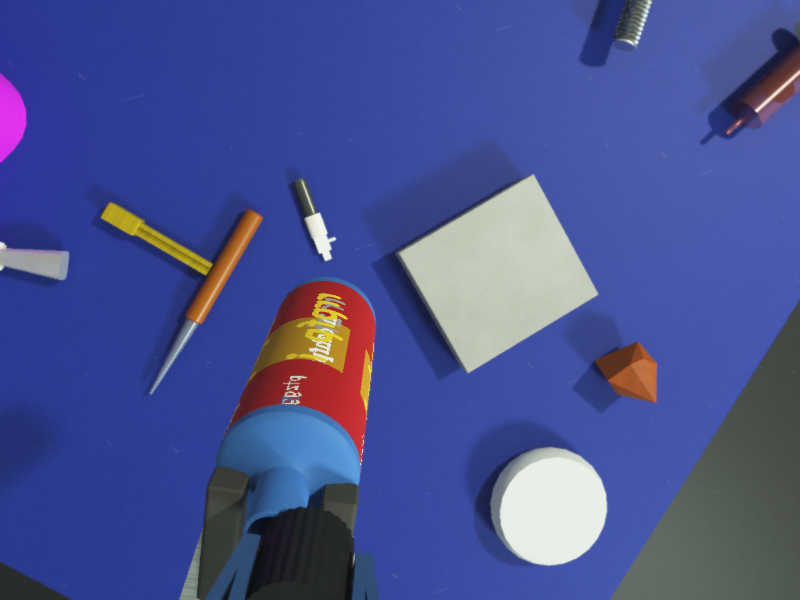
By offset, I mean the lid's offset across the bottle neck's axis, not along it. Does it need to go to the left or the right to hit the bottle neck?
left
